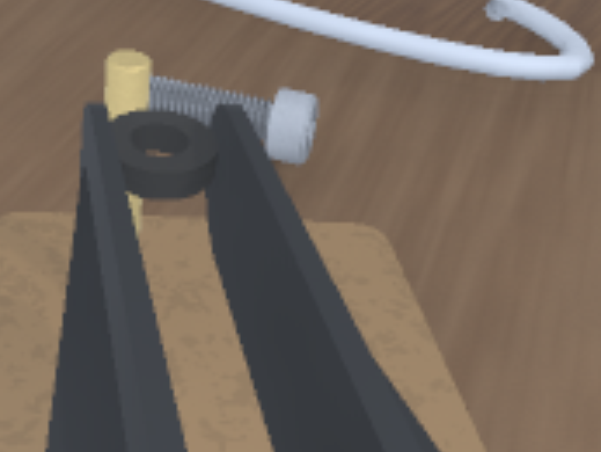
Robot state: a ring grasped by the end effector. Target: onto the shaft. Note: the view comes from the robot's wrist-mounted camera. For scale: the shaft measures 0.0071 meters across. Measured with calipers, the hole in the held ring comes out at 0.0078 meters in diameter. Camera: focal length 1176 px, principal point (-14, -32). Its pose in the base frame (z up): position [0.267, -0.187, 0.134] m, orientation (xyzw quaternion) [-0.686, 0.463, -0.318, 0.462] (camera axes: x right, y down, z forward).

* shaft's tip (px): (128, 58)
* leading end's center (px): (157, 167)
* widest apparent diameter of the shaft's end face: 39 px
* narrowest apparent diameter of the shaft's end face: 17 px
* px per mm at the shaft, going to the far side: 2.7
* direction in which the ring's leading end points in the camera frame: [0.00, 0.91, 0.42]

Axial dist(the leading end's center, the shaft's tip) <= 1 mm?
yes
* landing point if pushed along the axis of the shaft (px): (157, 171)

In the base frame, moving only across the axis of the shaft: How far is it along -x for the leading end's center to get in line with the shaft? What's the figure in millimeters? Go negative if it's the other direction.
-31.7

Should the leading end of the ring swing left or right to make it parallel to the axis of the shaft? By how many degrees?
0°

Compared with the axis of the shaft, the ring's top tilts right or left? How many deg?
0°

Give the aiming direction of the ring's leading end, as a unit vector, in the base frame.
[0.05, 0.01, -1.00]

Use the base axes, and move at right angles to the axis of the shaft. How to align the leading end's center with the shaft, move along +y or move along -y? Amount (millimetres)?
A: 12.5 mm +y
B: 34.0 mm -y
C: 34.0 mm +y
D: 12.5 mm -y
A

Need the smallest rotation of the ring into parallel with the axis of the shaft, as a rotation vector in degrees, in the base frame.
[-1, 3, 0]

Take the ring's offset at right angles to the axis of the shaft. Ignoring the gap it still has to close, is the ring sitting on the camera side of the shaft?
Yes

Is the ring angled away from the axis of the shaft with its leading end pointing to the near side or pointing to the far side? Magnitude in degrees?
3° to the far side
